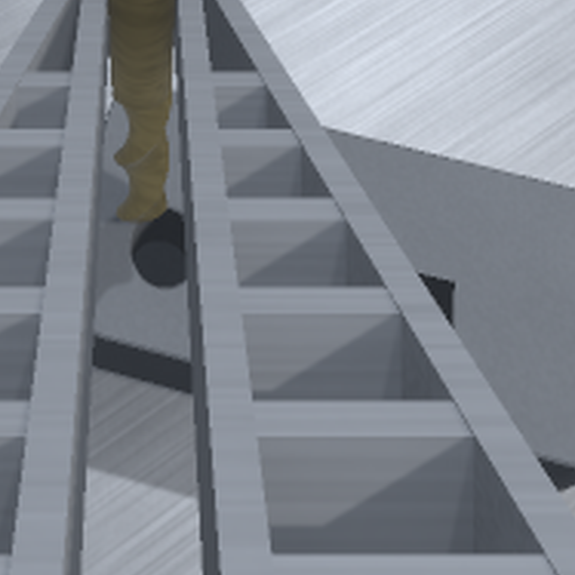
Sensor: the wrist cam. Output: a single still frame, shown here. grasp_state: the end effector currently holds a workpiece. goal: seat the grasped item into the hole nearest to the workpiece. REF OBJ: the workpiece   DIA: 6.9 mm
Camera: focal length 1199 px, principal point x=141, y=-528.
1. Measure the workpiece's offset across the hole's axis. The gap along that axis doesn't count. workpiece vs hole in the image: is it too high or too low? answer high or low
high
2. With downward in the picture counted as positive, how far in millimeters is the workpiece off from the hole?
-3.8 mm
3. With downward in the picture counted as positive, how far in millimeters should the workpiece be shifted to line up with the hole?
+3.8 mm
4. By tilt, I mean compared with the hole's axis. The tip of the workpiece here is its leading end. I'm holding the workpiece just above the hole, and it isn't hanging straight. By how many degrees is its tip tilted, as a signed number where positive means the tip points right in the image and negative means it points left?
2°
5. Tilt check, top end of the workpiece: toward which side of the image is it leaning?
Left
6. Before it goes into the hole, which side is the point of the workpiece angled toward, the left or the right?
It's angled toward the right.
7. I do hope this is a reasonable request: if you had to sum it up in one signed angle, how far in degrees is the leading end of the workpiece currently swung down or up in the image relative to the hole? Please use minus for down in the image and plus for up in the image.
-6°
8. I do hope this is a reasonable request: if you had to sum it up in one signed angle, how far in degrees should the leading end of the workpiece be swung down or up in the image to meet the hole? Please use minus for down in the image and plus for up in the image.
+6°
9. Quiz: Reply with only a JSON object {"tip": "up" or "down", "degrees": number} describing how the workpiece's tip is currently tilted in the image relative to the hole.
{"tip": "down", "degrees": 6}
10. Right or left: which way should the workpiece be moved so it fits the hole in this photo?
right
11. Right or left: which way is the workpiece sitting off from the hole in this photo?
left
